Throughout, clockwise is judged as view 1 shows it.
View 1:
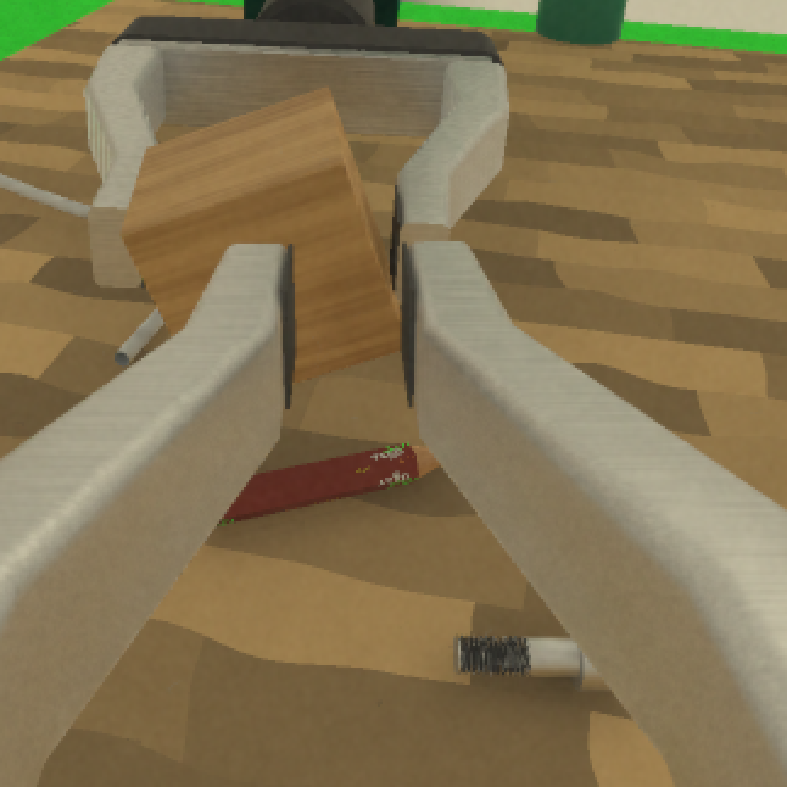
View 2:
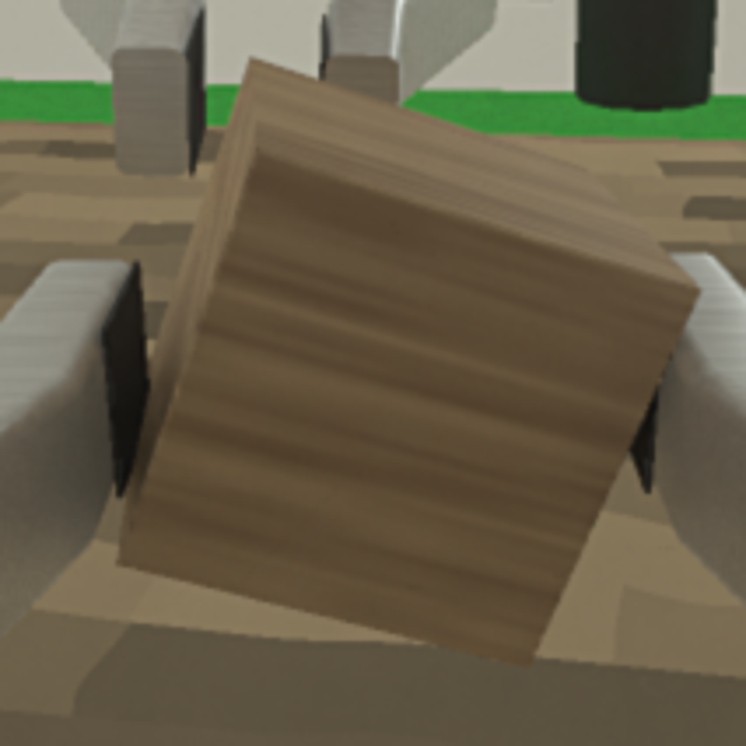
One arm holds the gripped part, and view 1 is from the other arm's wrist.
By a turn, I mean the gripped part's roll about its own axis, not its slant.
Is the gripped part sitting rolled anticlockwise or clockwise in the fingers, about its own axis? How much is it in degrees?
anticlockwise, 21 degrees
